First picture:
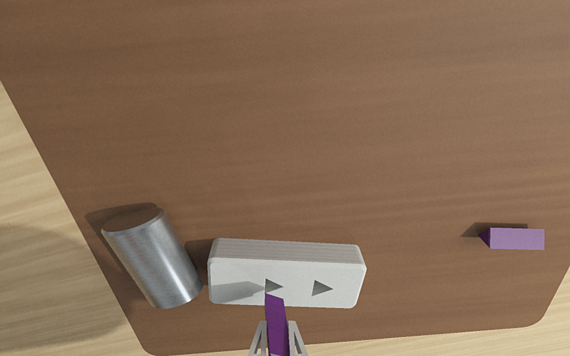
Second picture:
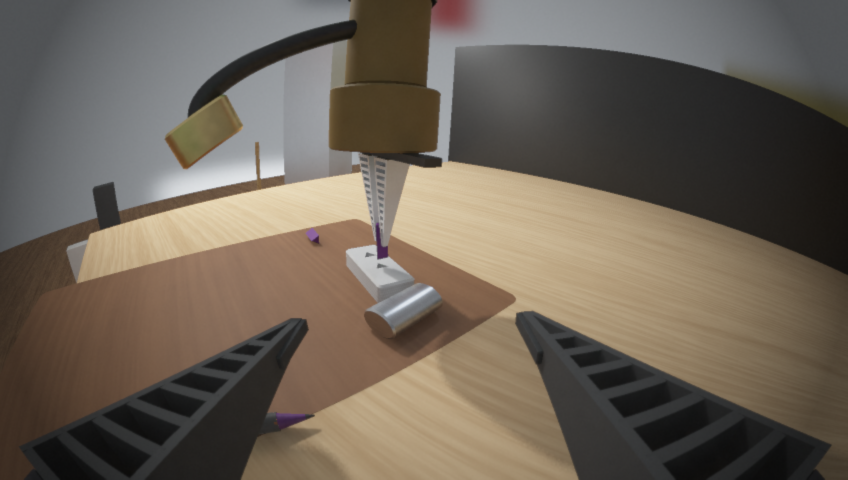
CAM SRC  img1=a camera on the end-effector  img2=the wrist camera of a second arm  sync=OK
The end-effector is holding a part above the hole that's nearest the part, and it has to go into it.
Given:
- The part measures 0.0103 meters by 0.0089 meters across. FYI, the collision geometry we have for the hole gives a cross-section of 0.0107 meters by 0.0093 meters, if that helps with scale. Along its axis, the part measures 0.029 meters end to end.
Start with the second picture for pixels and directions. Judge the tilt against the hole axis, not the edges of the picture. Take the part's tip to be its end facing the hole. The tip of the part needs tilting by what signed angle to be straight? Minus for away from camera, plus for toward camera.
-5°
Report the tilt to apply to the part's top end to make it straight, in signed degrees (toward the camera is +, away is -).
+5°
